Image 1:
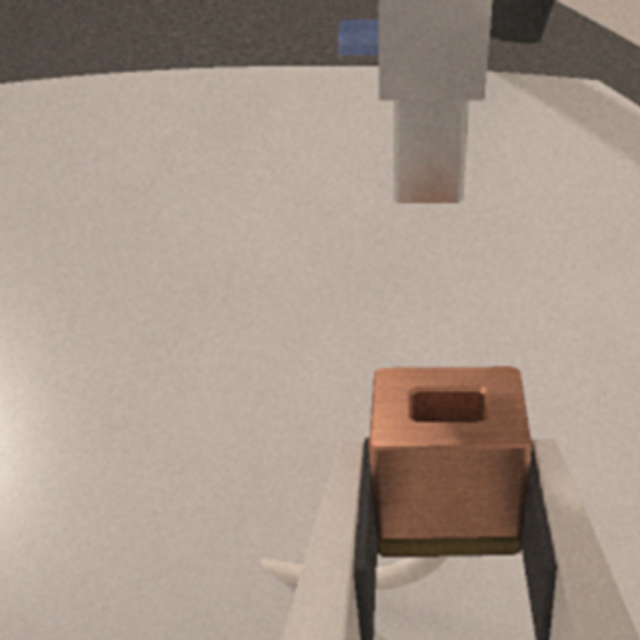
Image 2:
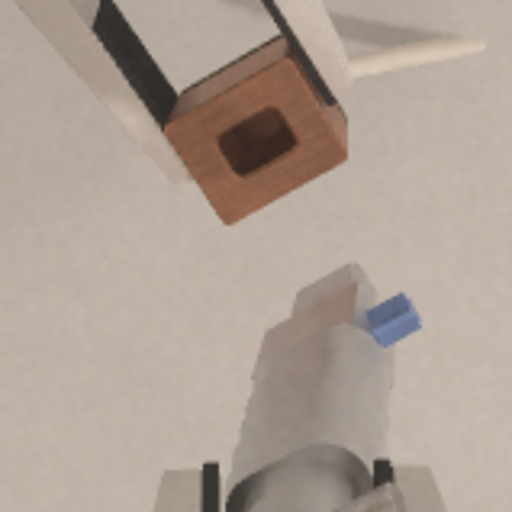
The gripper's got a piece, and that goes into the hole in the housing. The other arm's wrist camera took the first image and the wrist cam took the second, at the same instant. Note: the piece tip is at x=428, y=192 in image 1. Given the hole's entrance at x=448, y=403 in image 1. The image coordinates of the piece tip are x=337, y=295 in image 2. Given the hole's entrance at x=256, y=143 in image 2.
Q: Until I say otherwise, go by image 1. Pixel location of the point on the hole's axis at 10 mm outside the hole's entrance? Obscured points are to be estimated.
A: x=449, y=347

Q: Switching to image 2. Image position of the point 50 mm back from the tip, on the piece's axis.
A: x=313, y=436

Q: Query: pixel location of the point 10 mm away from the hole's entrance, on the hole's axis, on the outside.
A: x=252, y=161

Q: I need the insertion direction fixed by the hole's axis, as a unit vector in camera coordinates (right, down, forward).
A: [-0.07, -0.54, 0.84]

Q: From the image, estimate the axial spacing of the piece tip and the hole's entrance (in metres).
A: 0.0246 m

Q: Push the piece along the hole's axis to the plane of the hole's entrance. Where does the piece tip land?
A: x=337, y=237

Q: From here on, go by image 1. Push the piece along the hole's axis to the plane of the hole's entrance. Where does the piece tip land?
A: x=427, y=329

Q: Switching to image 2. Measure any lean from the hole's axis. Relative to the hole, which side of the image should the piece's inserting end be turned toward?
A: Left

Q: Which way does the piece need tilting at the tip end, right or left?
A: Left

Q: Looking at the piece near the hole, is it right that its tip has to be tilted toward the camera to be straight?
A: Yes

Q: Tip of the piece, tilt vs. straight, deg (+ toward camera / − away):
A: -4°

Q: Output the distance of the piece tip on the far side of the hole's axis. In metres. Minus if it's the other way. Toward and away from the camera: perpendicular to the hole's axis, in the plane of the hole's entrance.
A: 0.0145

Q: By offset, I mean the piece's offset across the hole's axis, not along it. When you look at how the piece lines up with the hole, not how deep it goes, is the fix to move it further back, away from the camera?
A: No

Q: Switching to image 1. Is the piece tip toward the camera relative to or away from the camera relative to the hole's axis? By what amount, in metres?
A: Away, 0.0198 m

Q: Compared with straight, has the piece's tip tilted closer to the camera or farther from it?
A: Farther from the camera.

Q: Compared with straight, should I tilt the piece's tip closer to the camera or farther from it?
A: Closer to the camera.
